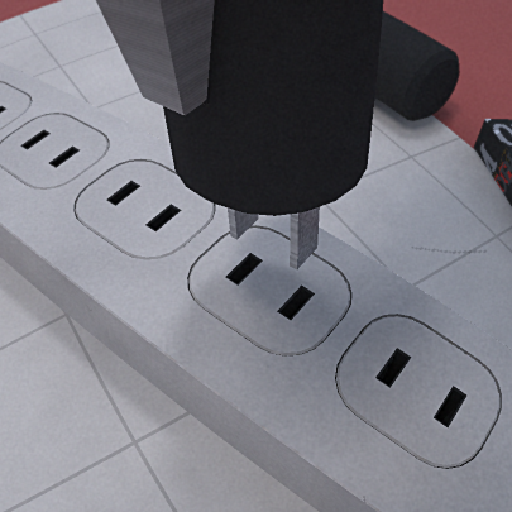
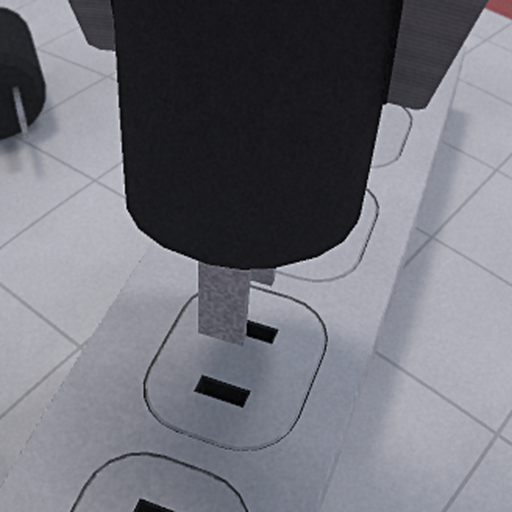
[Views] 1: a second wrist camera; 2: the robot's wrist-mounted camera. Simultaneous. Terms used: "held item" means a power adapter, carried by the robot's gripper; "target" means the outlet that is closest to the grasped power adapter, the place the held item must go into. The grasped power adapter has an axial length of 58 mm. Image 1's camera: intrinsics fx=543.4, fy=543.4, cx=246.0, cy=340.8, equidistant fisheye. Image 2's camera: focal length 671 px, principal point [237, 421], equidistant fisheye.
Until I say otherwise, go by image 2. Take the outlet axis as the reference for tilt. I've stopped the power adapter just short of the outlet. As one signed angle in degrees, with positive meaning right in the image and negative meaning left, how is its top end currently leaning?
2°
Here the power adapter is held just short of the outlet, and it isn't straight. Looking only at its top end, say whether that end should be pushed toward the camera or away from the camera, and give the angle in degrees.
Toward the camera, 6°
